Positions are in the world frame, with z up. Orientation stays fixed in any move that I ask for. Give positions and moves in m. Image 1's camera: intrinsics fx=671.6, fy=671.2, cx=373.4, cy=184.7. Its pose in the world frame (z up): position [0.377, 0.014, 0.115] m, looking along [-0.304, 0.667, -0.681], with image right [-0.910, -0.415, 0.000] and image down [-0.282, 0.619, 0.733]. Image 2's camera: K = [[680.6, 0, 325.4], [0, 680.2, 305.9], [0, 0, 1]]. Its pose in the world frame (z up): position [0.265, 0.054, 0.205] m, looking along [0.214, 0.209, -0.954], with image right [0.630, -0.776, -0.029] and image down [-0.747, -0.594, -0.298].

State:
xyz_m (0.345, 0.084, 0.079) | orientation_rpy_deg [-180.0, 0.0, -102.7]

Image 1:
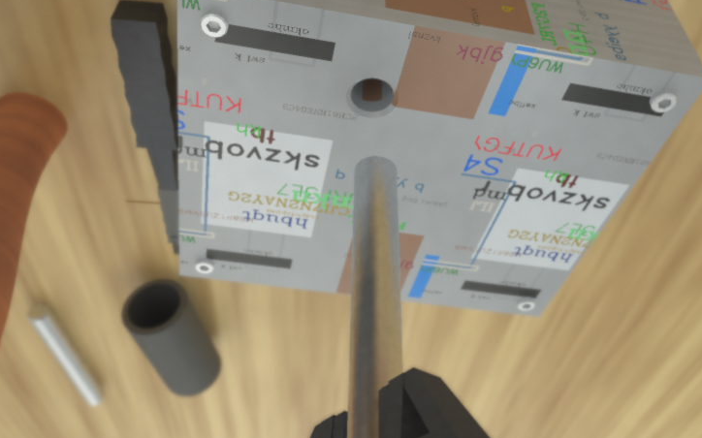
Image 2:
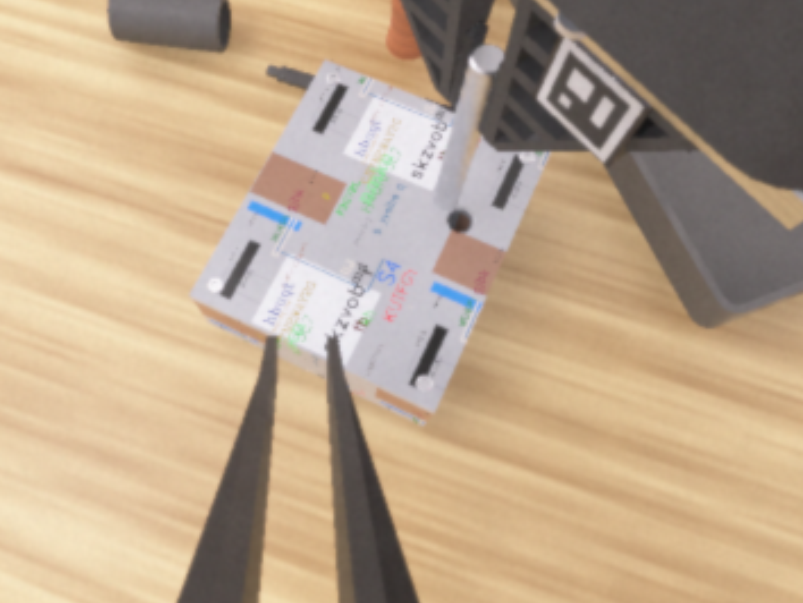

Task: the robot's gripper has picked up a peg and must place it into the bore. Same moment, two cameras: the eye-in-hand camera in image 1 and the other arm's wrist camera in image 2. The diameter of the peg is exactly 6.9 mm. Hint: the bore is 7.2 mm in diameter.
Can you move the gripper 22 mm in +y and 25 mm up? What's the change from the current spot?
(0.000, 0.022, 0.025)
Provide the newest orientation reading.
[-180.0, 0.0, -102.7]
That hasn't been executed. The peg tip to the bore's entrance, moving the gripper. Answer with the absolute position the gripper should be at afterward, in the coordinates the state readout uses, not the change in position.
(0.348, 0.079, 0.068)
